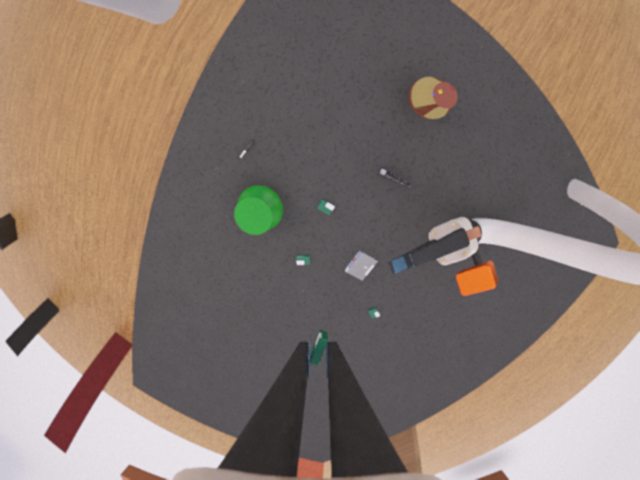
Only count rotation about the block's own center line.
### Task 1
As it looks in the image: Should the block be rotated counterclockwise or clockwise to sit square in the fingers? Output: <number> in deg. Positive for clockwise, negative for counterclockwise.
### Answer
-20
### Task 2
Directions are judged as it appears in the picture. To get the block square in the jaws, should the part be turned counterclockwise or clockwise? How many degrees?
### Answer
Counterclockwise, 20°
